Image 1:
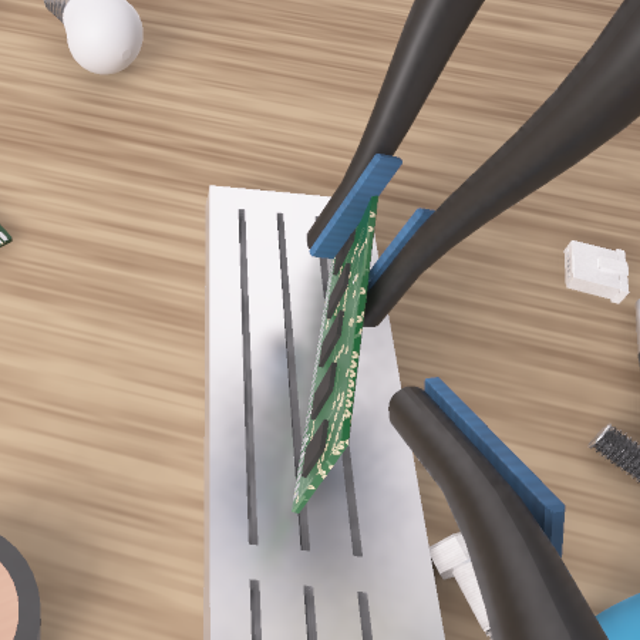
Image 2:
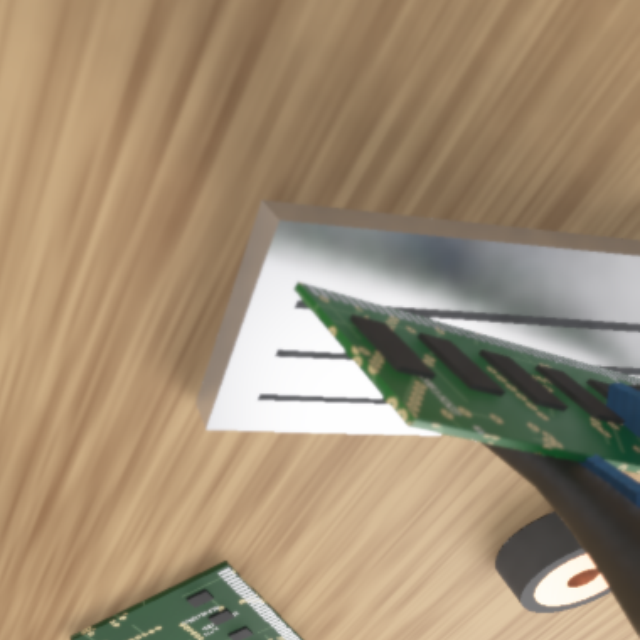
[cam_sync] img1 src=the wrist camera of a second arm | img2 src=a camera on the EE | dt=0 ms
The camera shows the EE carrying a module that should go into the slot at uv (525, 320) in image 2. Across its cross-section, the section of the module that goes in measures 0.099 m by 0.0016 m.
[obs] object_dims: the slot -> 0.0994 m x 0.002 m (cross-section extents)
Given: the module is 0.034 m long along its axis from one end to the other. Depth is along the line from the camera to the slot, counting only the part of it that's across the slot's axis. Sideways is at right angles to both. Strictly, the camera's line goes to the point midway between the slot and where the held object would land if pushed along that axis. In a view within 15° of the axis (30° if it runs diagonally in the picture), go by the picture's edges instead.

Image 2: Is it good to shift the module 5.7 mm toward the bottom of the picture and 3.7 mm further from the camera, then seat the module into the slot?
No. That move goes the wrong way. Turn the module 12° anticlockwise, as seen from its rear end. Move the module 5.7 mm toward the top of the picture and 3.7 mm further from the camera. Then push it straight in.
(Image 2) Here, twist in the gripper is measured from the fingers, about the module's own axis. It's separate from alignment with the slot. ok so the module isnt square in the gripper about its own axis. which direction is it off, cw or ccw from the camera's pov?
cw
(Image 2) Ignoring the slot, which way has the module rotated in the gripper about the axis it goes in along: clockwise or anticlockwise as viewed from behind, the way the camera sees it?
clockwise
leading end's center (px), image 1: (323, 331)
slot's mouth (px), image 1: (335, 360)
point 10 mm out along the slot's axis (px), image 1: (347, 337)
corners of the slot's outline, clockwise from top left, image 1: (315, 221), (322, 222), (361, 546), (352, 545)
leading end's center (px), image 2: (503, 343)
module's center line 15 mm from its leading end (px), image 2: (562, 392)
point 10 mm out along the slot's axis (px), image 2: (563, 350)
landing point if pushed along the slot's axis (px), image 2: (491, 332)
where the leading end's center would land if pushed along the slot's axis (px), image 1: (319, 339)
